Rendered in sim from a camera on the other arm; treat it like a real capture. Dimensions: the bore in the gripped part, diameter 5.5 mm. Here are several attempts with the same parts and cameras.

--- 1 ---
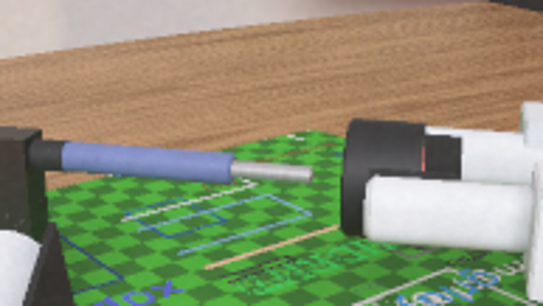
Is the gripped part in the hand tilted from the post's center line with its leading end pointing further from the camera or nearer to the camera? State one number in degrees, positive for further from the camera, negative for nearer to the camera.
-2

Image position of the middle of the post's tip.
[311, 175]

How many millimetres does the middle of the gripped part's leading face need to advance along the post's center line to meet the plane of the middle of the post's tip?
10 mm

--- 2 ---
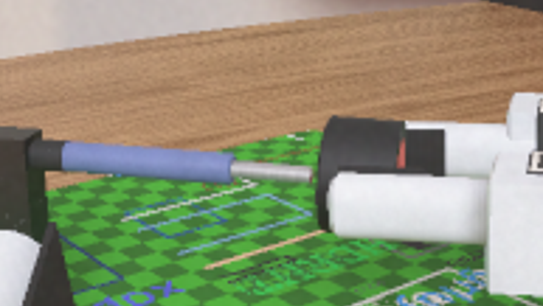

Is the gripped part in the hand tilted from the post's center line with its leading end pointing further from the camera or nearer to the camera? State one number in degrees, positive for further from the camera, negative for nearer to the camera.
0

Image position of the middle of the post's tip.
[311, 175]

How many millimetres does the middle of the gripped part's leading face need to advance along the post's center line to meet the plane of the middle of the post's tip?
4 mm

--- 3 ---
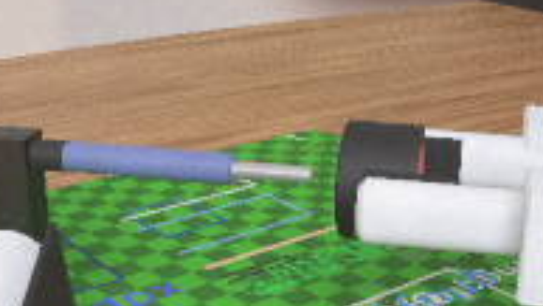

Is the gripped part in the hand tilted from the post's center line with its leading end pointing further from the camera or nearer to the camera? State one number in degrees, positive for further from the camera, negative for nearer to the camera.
0

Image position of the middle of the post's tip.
[311, 175]

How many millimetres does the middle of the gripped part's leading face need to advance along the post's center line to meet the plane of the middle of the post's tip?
9 mm

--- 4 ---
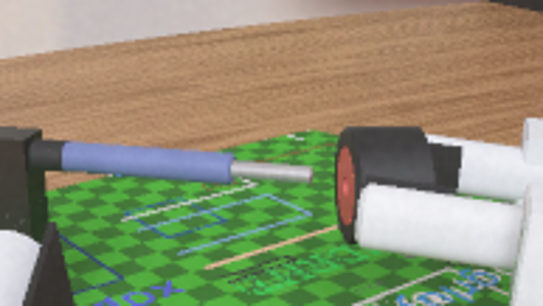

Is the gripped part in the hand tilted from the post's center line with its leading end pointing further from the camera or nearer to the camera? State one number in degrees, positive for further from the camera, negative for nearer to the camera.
-21

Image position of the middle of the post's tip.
[311, 175]

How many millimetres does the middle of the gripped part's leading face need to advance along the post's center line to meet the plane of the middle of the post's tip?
9 mm

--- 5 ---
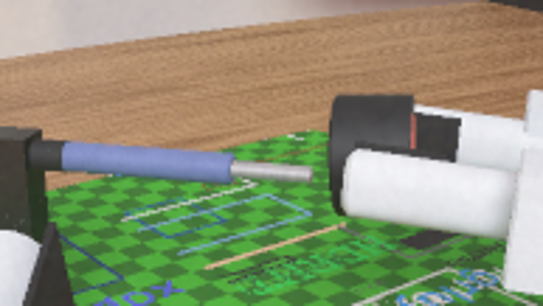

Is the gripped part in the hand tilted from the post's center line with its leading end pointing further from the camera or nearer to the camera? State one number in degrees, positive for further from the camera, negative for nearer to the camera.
-2

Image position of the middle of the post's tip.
[311, 175]

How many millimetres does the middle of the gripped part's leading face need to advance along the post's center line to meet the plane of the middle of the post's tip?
8 mm

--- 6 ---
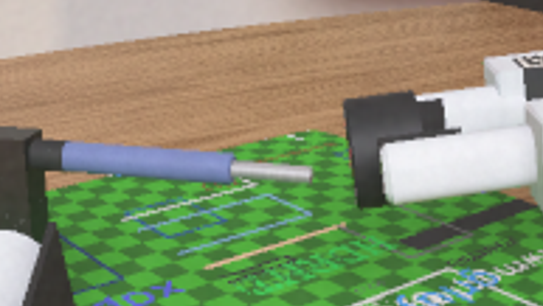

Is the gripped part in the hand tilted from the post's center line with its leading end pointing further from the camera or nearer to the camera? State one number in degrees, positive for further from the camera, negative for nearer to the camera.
-9

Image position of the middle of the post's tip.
[311, 175]

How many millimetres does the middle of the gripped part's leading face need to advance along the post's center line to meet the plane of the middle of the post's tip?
8 mm

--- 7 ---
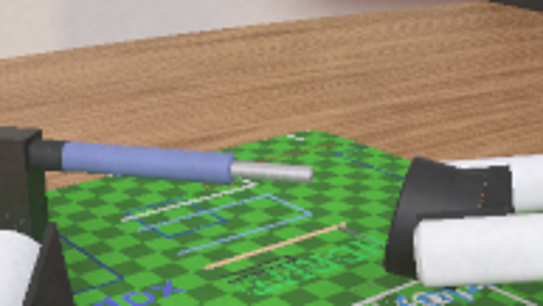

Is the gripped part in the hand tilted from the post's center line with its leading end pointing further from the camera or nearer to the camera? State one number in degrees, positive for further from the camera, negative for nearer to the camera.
0

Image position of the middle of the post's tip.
[311, 175]

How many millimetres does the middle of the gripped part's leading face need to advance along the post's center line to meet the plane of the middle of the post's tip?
25 mm

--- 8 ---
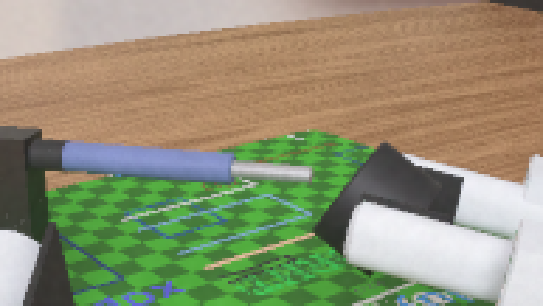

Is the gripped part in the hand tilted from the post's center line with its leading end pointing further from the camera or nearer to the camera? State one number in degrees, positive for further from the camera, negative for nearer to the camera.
-6

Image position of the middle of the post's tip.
[311, 175]

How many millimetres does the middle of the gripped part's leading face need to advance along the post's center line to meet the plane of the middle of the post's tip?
10 mm
